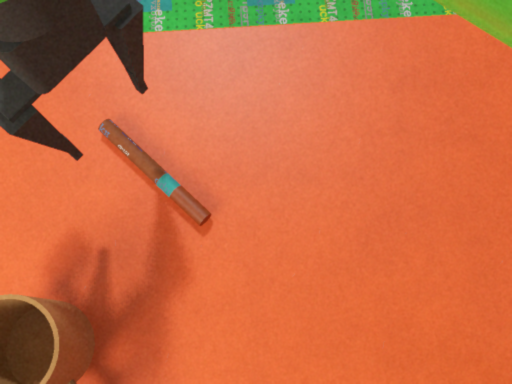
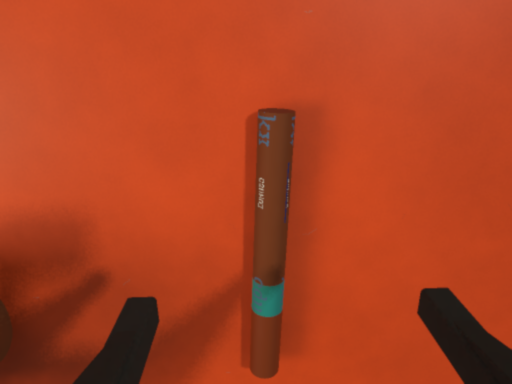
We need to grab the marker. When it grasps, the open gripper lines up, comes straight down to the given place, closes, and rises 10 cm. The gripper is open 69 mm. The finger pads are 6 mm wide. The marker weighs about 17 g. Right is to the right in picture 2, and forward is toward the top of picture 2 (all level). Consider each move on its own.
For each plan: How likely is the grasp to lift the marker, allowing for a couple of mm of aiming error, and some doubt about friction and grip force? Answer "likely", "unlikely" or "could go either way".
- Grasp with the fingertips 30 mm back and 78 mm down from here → likely
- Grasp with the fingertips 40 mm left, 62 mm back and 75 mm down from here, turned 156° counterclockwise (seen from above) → unlikely
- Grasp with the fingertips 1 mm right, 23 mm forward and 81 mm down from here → likely
